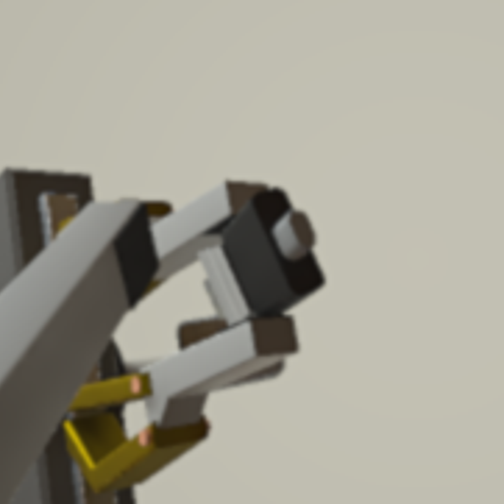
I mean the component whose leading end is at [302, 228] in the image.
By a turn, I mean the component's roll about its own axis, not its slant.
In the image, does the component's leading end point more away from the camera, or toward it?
Toward
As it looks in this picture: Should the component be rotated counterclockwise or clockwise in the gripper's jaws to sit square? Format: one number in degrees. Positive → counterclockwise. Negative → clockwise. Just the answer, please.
-14
